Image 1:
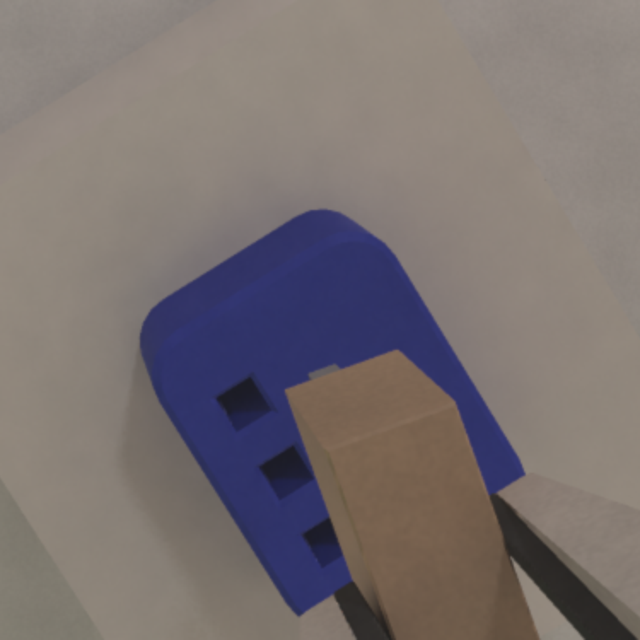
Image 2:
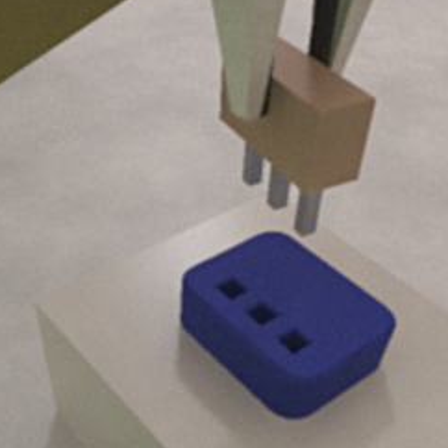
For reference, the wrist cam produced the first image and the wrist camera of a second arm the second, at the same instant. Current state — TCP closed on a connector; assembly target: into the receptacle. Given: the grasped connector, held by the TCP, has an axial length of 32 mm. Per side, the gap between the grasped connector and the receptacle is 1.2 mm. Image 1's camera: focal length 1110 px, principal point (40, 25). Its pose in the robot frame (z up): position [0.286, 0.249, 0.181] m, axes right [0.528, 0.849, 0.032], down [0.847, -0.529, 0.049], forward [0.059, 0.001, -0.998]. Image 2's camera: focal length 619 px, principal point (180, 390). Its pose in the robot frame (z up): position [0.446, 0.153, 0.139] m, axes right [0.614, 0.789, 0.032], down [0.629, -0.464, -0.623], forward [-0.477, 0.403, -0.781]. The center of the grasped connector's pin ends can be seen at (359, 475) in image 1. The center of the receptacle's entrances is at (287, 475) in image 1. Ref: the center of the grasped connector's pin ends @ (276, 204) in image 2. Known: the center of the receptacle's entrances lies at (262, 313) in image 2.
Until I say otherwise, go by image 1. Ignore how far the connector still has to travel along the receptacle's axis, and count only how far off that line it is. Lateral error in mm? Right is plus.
2 mm
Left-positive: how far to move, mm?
2 mm
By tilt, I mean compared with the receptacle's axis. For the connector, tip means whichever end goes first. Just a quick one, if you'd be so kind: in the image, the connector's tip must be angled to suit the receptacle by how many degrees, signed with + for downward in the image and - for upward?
-3°
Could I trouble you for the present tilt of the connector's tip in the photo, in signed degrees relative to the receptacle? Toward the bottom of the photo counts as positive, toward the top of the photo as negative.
+3°
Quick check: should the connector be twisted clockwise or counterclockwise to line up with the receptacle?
counterclockwise
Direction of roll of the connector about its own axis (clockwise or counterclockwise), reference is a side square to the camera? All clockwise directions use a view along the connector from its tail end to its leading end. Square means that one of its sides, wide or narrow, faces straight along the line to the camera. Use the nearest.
Clockwise
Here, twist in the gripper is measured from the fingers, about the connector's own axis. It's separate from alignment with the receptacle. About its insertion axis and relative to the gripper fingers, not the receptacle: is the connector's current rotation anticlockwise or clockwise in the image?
clockwise
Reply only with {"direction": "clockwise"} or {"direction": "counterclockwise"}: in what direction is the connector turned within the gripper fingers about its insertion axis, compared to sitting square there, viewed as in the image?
{"direction": "clockwise"}
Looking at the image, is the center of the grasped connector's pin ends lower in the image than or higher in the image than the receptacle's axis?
Higher
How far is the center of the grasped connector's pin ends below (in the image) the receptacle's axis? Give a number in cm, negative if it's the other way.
-1.1
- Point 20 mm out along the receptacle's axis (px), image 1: (327, 547)
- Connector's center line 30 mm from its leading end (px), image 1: (451, 604)
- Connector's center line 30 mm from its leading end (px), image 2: (293, 75)
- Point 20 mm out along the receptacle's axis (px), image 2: (273, 252)
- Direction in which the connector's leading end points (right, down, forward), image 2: [0.00, 0.66, 0.75]
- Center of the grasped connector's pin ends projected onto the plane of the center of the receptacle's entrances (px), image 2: (262, 283)
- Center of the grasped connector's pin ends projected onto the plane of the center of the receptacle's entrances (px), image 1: (304, 397)
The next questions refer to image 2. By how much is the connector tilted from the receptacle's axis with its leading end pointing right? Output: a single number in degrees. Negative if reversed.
3
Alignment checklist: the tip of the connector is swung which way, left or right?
right
